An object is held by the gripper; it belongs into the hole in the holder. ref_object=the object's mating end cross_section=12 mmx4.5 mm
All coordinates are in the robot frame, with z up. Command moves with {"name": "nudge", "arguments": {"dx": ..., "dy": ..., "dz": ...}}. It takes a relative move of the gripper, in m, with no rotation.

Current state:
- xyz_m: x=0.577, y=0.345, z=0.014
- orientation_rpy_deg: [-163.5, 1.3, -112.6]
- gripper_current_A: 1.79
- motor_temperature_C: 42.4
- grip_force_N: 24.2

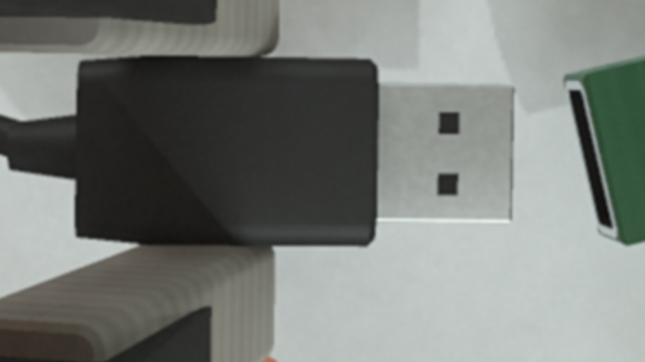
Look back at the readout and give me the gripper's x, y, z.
x=0.577, y=0.345, z=0.014

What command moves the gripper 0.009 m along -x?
{"name": "nudge", "arguments": {"dx": -0.009, "dy": 0.000, "dz": 0.000}}
